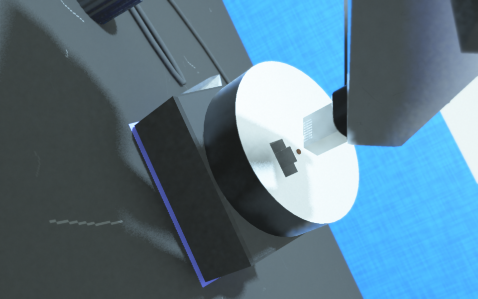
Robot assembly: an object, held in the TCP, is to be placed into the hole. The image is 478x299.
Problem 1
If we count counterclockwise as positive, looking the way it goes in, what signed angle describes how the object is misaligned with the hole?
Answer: -37.7°

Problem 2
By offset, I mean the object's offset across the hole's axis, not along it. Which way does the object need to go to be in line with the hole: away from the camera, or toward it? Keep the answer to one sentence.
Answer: It needs to go toward the camera.

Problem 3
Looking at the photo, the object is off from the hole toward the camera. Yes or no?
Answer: No

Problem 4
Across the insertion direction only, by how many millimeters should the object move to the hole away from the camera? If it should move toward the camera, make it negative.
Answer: -4 mm

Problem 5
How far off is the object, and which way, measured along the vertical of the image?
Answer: 2 mm toward the top

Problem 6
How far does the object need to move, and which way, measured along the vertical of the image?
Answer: 2 mm toward the bottom
